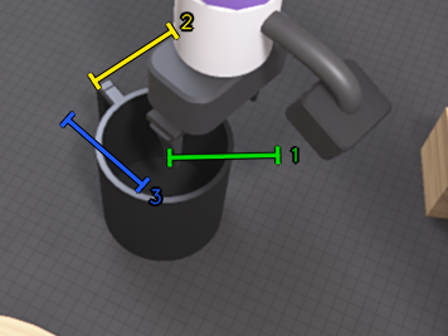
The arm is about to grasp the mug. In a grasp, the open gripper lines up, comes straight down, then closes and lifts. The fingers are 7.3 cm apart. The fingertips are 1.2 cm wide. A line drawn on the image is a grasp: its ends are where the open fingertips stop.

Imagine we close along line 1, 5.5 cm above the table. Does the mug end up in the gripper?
Yes
